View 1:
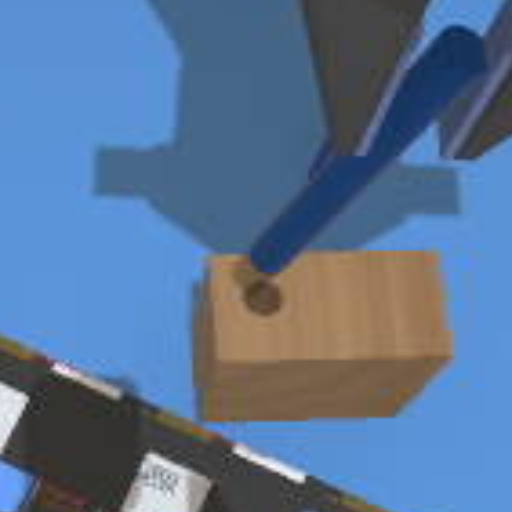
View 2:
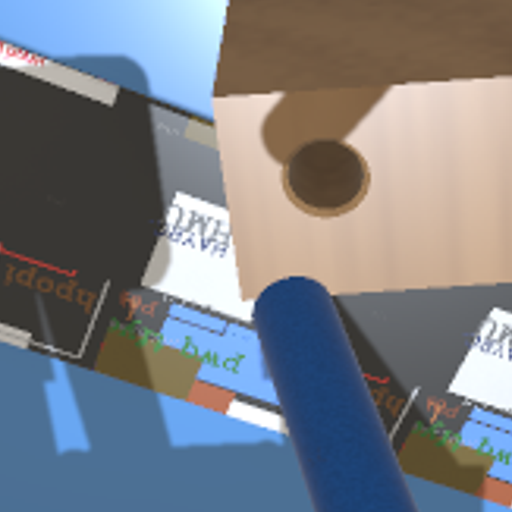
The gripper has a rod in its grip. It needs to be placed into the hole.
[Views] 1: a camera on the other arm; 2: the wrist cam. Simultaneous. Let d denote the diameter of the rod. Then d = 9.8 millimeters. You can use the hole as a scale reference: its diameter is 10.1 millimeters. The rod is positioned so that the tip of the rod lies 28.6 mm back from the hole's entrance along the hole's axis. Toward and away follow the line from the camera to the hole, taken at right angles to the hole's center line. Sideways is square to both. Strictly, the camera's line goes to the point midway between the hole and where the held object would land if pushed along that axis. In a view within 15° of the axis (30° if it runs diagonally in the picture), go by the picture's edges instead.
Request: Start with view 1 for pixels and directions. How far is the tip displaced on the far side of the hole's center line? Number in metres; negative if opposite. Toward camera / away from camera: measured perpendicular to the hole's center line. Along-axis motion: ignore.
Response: -0.0039
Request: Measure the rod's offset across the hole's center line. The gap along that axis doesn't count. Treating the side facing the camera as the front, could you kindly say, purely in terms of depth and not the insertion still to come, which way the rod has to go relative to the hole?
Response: Toward the back
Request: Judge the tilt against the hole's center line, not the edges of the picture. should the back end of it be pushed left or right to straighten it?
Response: left
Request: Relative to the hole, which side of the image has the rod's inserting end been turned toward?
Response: Left
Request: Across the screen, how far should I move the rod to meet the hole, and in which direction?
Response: 2.5 mm to the right
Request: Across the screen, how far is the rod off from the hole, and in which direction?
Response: 2.5 mm to the left
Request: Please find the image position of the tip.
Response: (267, 256)
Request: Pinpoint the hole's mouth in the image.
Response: (263, 296)
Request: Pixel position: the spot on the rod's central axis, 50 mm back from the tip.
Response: (368, 150)
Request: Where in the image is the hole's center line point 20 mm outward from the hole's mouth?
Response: (276, 262)
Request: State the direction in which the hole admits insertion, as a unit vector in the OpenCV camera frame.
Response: [-0.05, 0.36, 0.93]
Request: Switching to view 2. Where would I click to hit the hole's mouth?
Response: (325, 178)
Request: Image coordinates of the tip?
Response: (292, 311)
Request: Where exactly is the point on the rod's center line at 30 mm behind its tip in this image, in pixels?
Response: (350, 469)
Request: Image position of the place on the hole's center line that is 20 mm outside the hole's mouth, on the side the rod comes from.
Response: (324, 254)
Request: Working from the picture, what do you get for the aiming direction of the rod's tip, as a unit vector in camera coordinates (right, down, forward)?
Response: [-0.26, -0.59, 0.76]
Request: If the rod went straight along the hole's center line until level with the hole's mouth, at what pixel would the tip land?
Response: (298, 197)
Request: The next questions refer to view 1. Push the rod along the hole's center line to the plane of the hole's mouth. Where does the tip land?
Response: (249, 305)
